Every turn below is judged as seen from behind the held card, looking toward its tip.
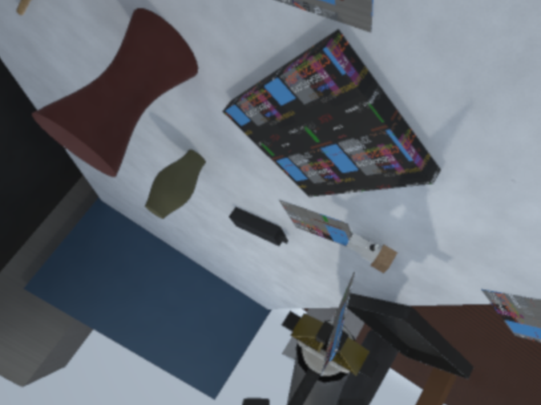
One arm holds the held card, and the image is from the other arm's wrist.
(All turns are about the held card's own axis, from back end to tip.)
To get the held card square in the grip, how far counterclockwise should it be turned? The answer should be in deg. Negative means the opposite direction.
16

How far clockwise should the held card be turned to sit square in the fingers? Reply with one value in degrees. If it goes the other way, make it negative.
-16
